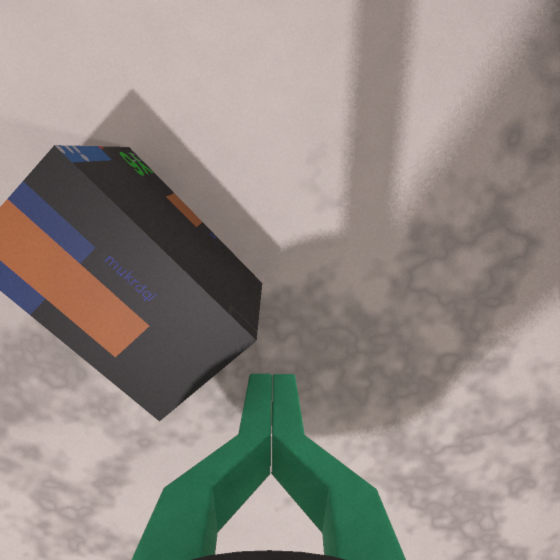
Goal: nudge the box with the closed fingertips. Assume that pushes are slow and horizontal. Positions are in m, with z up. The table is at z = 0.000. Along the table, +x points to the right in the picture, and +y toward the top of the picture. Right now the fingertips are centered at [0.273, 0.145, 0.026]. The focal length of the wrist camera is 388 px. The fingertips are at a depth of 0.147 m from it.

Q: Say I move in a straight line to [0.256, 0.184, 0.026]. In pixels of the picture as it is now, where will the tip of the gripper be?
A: [221, 299]

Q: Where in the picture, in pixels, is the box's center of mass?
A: [143, 272]

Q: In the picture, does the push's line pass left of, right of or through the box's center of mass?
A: Right of it

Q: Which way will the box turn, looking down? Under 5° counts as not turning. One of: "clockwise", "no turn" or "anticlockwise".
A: anticlockwise
